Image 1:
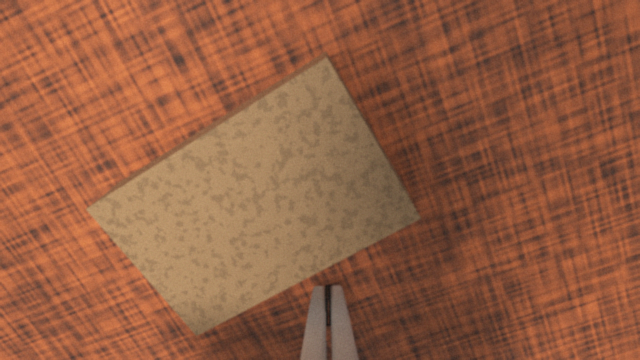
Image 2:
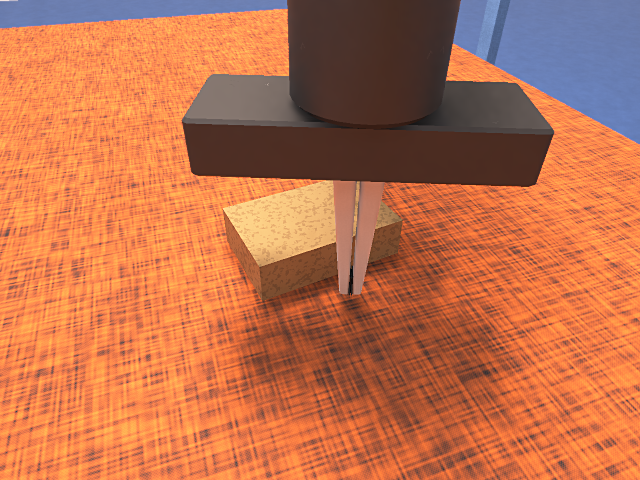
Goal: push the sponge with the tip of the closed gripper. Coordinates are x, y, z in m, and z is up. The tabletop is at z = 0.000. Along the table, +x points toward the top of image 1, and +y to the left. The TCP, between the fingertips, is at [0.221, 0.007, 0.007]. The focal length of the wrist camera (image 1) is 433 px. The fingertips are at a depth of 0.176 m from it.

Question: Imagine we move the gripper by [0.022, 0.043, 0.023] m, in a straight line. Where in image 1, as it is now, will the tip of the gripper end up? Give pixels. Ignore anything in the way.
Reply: [202, 277]

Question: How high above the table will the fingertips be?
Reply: 0.030 m

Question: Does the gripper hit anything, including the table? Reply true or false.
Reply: true

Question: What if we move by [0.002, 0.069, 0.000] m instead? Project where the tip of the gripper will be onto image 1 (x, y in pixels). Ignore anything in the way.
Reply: [156, 288]

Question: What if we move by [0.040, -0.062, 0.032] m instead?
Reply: [534, 245]
